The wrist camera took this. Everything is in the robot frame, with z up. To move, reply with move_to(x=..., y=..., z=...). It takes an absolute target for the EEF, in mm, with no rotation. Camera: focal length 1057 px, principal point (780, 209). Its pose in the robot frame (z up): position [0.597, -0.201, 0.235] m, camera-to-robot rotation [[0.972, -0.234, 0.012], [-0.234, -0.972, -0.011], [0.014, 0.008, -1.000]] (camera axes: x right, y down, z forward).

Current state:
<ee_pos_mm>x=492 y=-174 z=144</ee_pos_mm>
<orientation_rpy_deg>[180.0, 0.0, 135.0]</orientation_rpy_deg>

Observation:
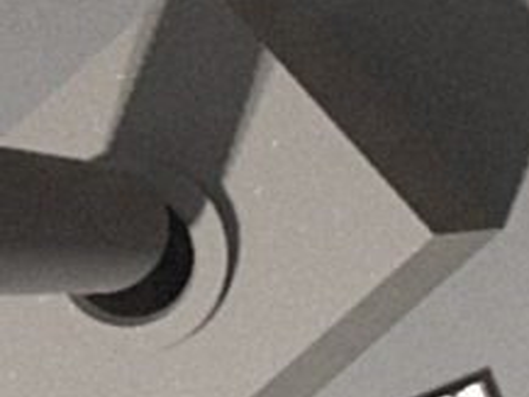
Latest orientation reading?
[180.0, 0.0, 135.0]

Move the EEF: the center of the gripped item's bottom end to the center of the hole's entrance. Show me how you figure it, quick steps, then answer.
Now at x=492 y=-174 z=144
Move by x=-2 y=-5 z=-7
x: 492 - 2 = 490
y: -174 - 5 = -179
z: 144 - 7 = 137
Final answer: move_to(x=490, y=-179, z=137)
